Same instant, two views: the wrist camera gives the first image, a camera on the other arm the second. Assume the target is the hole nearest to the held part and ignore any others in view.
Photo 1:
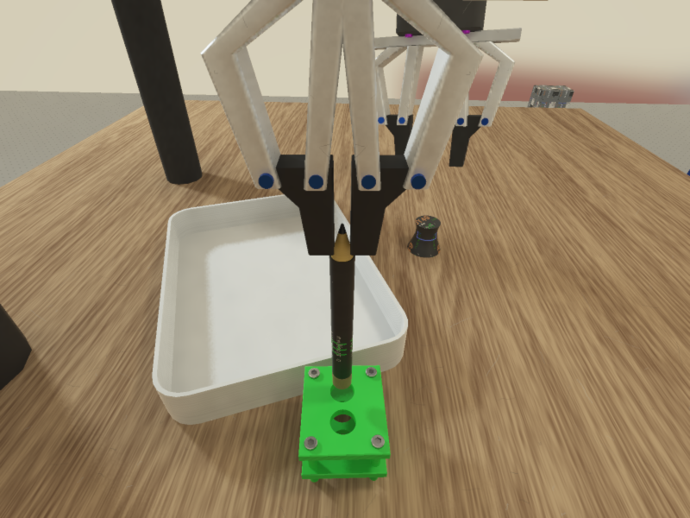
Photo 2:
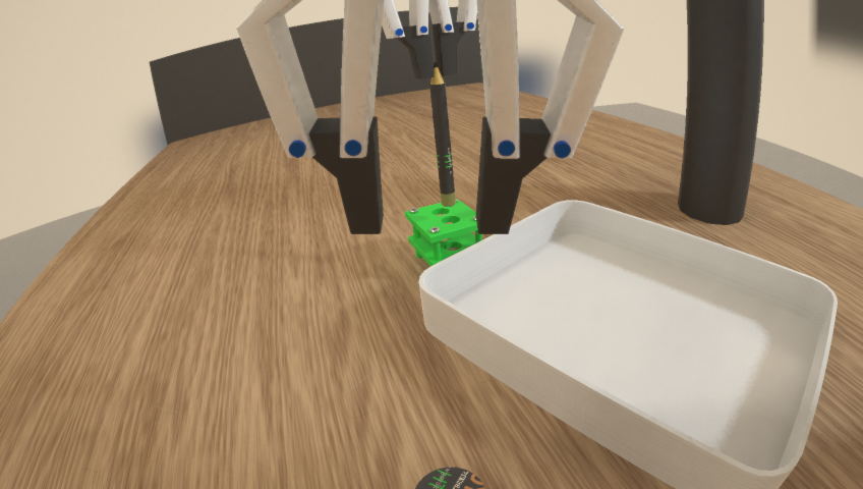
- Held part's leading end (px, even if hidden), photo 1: (342, 381)
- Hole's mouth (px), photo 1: (342, 391)
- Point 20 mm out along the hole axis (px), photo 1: (342, 368)
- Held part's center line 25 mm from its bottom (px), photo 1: (342, 351)
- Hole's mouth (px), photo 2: (450, 219)
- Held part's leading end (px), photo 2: (448, 204)
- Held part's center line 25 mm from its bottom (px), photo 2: (445, 169)
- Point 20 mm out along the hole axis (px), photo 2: (448, 192)
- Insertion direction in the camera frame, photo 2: [0.10, 0.89, 0.45]
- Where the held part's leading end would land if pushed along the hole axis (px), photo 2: (449, 219)
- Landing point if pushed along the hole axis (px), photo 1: (342, 393)

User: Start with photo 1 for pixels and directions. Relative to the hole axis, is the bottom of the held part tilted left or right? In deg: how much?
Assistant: 0°

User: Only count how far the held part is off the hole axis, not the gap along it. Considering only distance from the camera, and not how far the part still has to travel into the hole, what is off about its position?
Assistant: It is too close to the camera

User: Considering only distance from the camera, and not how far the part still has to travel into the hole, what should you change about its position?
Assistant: Move it farther from the camera
